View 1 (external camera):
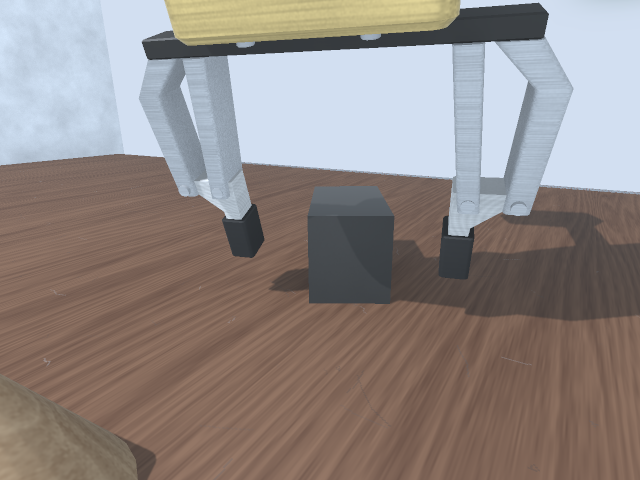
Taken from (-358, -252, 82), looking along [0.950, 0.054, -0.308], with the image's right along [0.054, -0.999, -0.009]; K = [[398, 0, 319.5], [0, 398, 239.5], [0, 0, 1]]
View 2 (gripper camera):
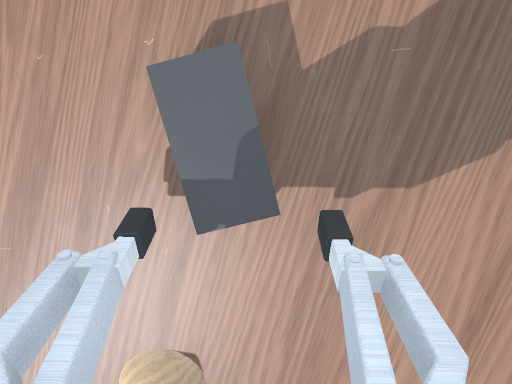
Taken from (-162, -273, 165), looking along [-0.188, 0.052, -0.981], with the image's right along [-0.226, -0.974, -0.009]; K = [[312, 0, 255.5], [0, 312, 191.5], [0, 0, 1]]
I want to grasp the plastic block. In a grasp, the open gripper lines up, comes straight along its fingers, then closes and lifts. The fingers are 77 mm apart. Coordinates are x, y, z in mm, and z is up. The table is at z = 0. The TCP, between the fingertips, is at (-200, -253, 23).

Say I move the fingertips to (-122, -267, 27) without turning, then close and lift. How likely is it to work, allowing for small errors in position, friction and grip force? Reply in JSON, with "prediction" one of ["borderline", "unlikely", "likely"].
{"prediction": "borderline"}
